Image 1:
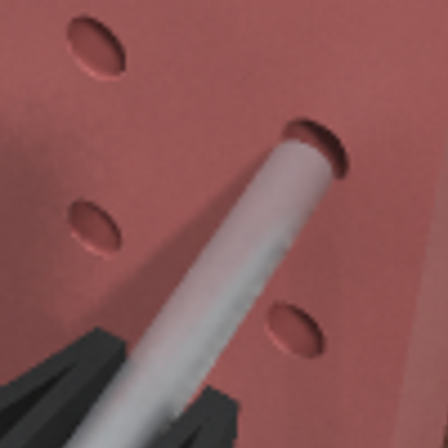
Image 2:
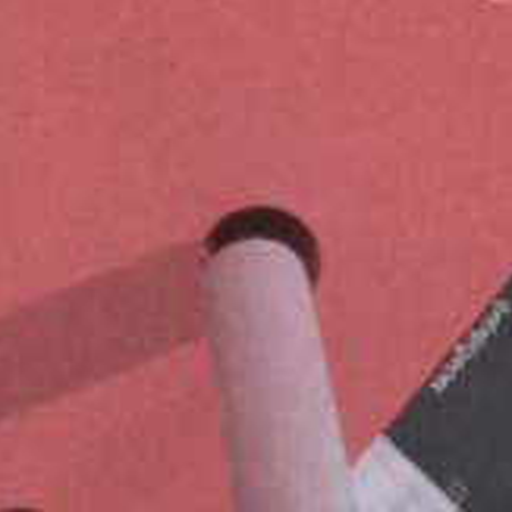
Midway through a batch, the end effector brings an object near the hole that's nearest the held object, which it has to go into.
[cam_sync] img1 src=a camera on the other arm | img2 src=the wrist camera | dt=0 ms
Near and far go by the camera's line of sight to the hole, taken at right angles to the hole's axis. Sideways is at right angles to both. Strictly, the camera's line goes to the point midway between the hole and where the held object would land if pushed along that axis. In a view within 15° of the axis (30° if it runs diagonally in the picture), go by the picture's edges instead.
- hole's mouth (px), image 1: (314, 152)
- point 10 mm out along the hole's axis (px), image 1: (263, 207)
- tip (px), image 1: (305, 164)
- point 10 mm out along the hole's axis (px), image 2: (260, 341)

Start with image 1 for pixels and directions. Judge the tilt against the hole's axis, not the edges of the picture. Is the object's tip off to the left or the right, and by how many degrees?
The left, 6°

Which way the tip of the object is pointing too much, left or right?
It points too much to the left.
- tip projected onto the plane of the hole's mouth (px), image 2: (252, 267)

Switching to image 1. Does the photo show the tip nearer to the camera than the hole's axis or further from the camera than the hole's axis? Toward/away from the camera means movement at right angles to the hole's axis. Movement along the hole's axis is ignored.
further
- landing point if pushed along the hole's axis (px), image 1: (312, 155)
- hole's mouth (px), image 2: (259, 261)
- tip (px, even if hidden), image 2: (252, 279)

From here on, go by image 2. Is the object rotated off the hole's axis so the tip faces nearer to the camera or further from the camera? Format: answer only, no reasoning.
nearer

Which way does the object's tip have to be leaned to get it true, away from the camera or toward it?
Away
